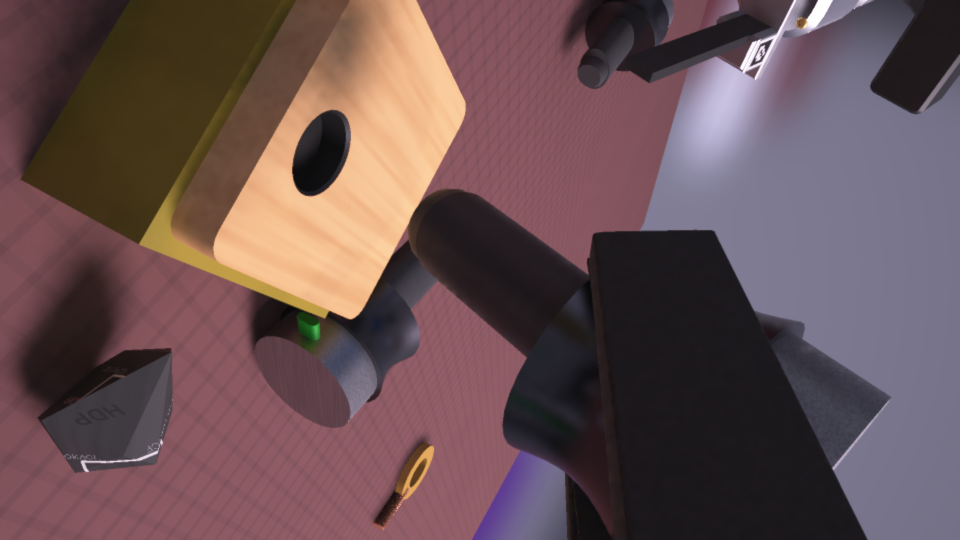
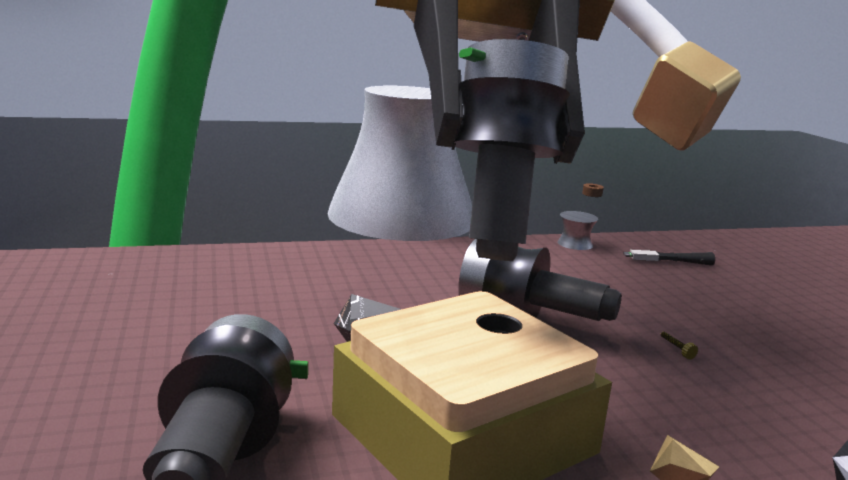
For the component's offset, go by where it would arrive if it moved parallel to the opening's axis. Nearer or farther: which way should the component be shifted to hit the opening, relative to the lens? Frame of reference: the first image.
Nearer
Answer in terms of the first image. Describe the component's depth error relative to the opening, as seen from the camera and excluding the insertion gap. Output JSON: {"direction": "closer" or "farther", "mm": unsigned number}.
{"direction": "farther", "mm": 2.8}
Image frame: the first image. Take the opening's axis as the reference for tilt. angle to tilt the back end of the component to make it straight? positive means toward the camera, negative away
-16°
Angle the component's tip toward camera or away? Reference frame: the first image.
toward
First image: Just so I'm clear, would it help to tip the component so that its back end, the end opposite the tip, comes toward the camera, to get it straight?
No
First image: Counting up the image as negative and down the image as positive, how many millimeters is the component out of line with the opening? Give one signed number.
+2.4 mm
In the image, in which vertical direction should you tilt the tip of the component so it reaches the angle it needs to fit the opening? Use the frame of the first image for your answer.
Down
